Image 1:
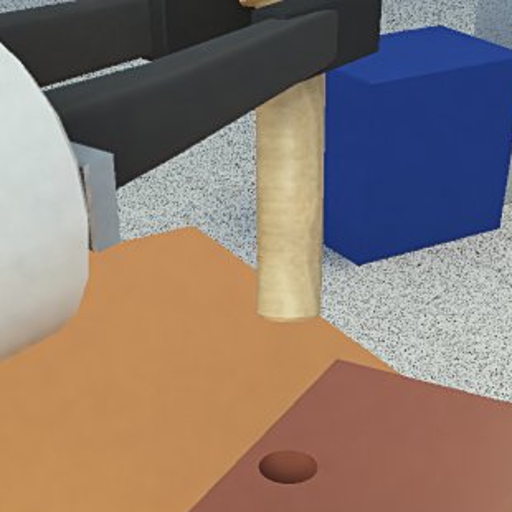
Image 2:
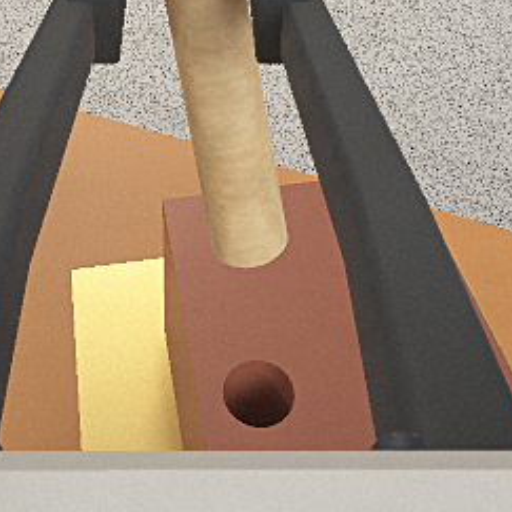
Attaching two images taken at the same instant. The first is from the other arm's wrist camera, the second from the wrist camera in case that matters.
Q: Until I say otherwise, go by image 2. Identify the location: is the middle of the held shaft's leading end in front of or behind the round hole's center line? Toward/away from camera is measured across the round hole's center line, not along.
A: Behind
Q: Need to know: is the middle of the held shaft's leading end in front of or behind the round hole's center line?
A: Behind
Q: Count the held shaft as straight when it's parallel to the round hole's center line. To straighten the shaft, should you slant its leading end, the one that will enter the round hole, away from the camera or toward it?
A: away
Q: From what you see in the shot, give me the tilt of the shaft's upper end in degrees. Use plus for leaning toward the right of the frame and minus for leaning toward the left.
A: -11°
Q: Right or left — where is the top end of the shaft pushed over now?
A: It is pushed over to the left.
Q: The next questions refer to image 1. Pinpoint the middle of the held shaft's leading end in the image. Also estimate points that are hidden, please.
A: (289, 316)
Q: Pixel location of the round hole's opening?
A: (288, 466)
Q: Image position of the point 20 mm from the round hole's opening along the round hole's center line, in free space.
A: (289, 404)
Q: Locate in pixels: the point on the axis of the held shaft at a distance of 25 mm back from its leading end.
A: (289, 212)
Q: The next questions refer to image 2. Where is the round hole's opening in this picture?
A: (258, 392)
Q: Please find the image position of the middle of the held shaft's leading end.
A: (250, 247)
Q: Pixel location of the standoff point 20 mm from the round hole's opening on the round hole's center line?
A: (261, 333)
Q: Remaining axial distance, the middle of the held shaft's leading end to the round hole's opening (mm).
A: 42.8 mm
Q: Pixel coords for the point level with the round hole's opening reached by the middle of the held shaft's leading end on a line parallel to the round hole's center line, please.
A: (244, 380)
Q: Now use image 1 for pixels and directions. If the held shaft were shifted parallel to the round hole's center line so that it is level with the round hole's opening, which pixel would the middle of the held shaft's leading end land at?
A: (286, 458)
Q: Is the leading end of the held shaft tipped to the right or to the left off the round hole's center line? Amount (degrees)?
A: 1° right
